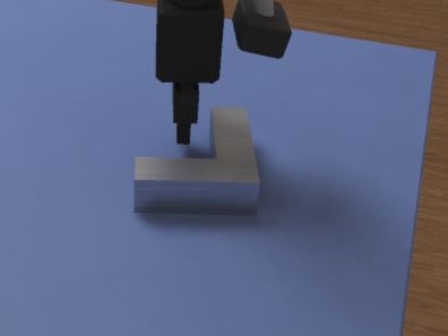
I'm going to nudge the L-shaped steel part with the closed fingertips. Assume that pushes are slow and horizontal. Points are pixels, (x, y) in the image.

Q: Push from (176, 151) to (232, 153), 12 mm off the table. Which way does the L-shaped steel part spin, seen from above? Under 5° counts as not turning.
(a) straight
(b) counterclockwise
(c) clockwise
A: c
